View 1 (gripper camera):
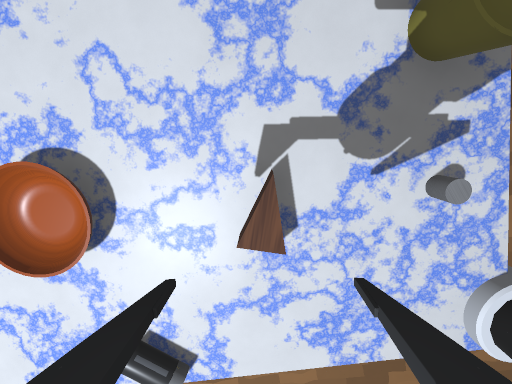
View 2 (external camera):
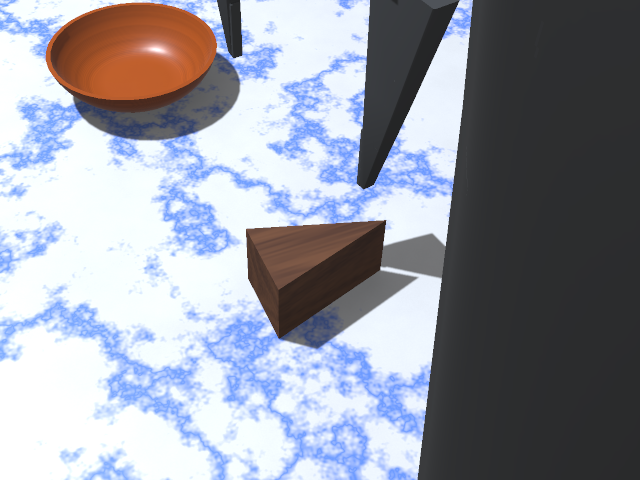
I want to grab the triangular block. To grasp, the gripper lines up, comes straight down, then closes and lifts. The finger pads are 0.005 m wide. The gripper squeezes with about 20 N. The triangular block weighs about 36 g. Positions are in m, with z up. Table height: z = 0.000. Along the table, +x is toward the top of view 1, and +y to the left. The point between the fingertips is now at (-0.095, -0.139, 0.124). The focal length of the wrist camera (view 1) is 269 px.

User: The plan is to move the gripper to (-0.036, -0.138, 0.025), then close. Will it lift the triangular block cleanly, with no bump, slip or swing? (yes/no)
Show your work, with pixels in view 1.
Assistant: Open fingertips: (206, 163) and (319, 161)
Their height above the table: 0.025 m
Way in: clear.
Between the pads: nothing. They close 0.006 m to the side of it.
Answer: no

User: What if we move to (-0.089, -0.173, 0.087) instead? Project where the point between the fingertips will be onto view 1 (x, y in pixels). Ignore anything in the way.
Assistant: (313, 246)

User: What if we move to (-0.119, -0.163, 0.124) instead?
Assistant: (306, 320)

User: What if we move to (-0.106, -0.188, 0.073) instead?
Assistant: (330, 261)

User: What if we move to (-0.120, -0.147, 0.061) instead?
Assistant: (273, 270)
